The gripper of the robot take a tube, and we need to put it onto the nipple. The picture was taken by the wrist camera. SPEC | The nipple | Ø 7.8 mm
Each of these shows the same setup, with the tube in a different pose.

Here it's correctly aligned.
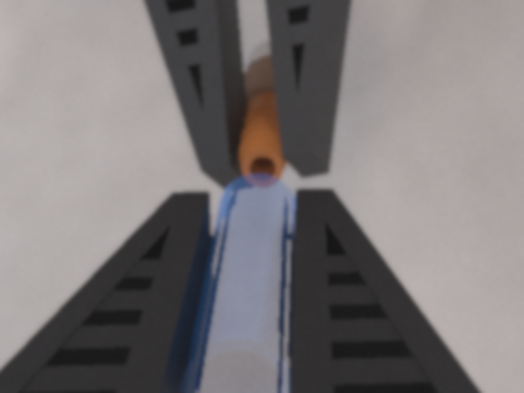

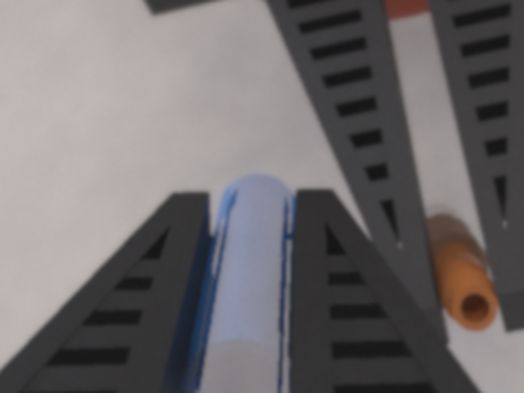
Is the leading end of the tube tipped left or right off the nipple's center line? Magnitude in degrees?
Left, 2 deg
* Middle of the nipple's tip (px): [475, 308]
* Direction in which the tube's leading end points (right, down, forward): [-0.02, -0.20, 0.98]
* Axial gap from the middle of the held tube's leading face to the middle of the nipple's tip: 1.5 mm

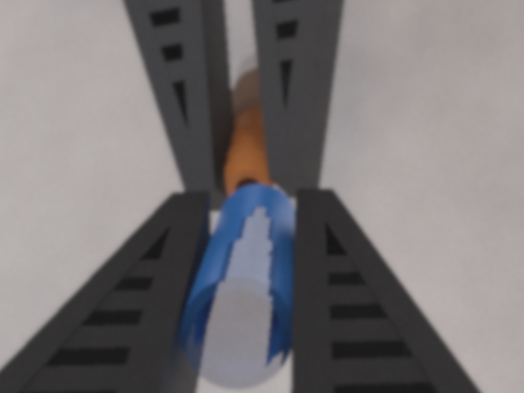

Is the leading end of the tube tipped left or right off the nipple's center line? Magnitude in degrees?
Right, 1 deg
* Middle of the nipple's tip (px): [248, 190]
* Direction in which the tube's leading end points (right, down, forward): [-0.02, -0.01, 1.00]
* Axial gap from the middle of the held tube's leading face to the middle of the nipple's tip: 8.5 mm

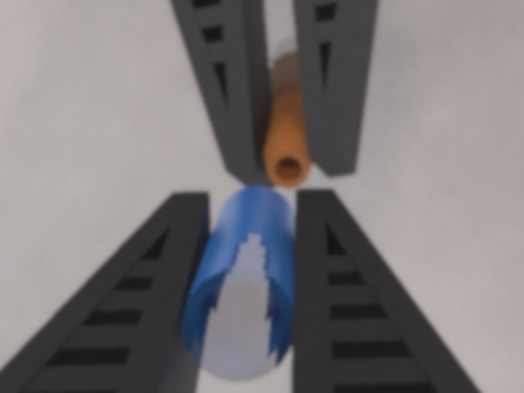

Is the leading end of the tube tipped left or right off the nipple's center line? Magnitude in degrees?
0 deg
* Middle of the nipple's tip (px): [288, 169]
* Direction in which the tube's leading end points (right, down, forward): [-0.02, 0.02, 1.00]
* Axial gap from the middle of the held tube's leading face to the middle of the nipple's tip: 11.3 mm

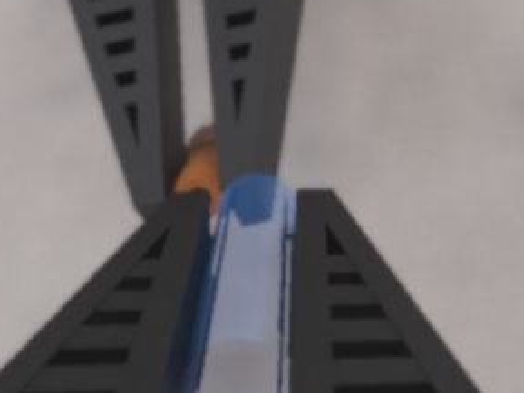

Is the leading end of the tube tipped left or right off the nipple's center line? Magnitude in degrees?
Right, 2 deg
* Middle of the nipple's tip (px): [198, 200]
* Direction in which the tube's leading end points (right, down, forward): [-0.02, -0.20, 0.98]

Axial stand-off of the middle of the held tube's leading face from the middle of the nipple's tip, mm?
Unclear when looking along the axis: about 0 to 14 mm. A side view would settle it.

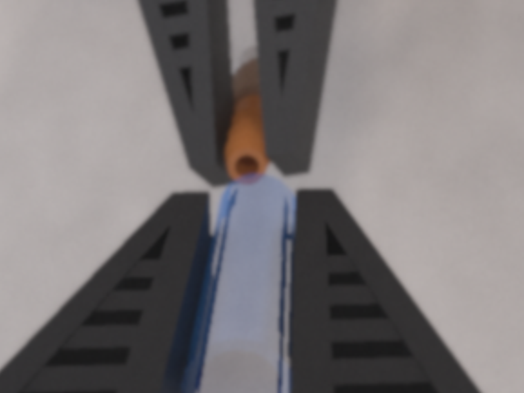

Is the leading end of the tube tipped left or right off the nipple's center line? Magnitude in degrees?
0 deg
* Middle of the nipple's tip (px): [247, 166]
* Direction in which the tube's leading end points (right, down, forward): [-0.02, -0.20, 0.98]
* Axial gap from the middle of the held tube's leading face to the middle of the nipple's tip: 22.2 mm

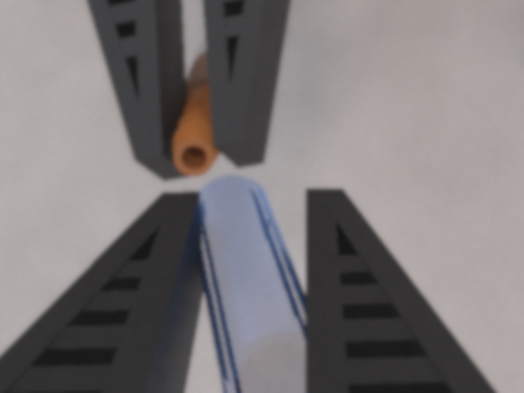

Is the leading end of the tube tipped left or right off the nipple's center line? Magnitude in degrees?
Left, 11 deg
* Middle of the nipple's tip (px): [194, 157]
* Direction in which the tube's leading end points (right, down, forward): [-0.21, -0.18, 0.96]
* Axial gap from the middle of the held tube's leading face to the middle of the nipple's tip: 17.0 mm

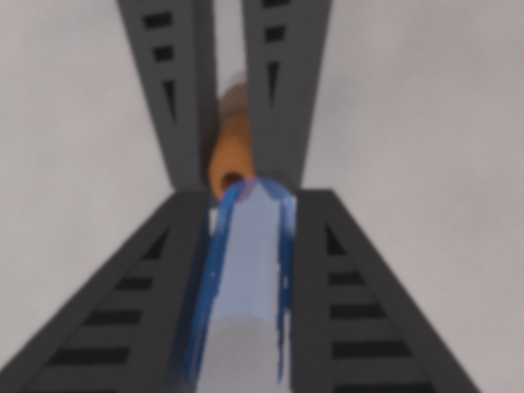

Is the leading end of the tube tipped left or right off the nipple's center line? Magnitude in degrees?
0 deg
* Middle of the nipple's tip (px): [233, 184]
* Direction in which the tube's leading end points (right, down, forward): [-0.03, -0.12, 0.99]
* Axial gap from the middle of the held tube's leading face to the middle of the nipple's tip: 12.0 mm
